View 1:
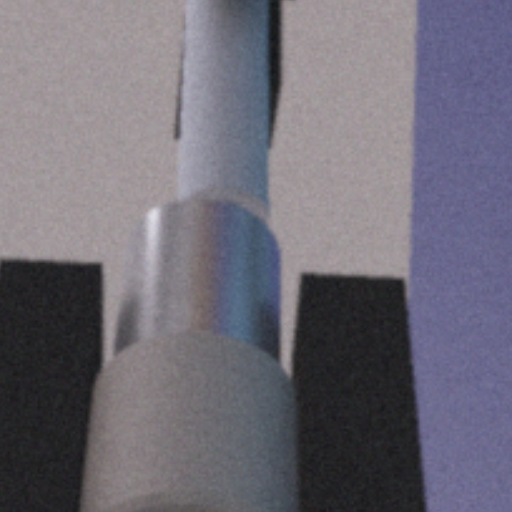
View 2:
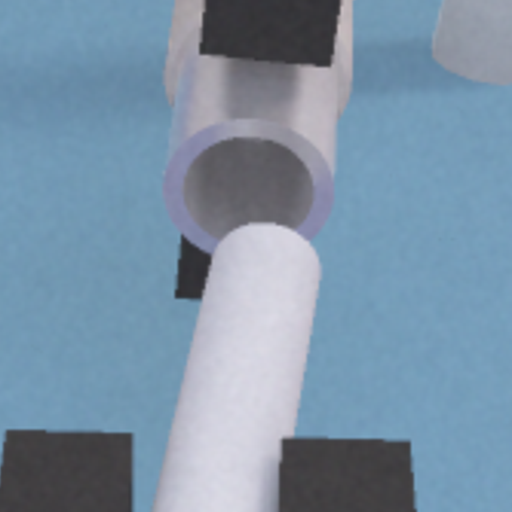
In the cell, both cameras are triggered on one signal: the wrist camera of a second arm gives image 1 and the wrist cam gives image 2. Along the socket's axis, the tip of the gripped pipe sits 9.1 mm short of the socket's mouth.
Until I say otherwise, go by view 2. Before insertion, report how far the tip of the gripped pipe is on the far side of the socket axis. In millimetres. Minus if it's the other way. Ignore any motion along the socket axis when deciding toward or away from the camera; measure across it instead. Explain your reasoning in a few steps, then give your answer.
View 2: tip at (265, 269), socket at (248, 192)
View 1: tip at (222, 219), socket at (202, 259)
Let g be the gap along the axis, d the offset away from view 2's camera, and s the offset to the right in view 2
s ≈ 2.2 mm
In view 2 it looks 6.9 mm out along the axis: 0.57 g + 0.82 d - 0.01 s = 6.9
In view 1 it looks 4.4 mm out along the axis: 0.67 g - 0.04 d - 0.74 s = 4.4
Solving: g = 9.1 mm, d = 2.1 mm
So: +2.1
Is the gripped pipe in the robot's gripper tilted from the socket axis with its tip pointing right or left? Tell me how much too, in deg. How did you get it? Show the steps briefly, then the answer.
Tip at (265, 269)
30 mm back along its center line: (222, 482)
If it were straight, that would be at (250, 489)
The difference has a component of 28.9 px left
At about 12.26 px/mm, that's 28.9 / 12.26 = 2.4 mm
Its rear end leans asin(2.4 / 30) = 5° that way, so its tip points right
So: right, 5°
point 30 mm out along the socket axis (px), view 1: (210, 88)
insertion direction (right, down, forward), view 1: [-0.05, 0.69, -0.72]
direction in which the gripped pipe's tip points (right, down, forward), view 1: [-0.04, 0.75, -0.66]
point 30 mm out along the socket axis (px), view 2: (231, 395)
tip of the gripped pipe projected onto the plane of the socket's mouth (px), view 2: (269, 212)
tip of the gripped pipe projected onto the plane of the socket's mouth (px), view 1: (220, 276)
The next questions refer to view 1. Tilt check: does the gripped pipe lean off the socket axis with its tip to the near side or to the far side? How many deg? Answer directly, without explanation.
far side, 5°
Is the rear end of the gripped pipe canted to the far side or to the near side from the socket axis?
near side
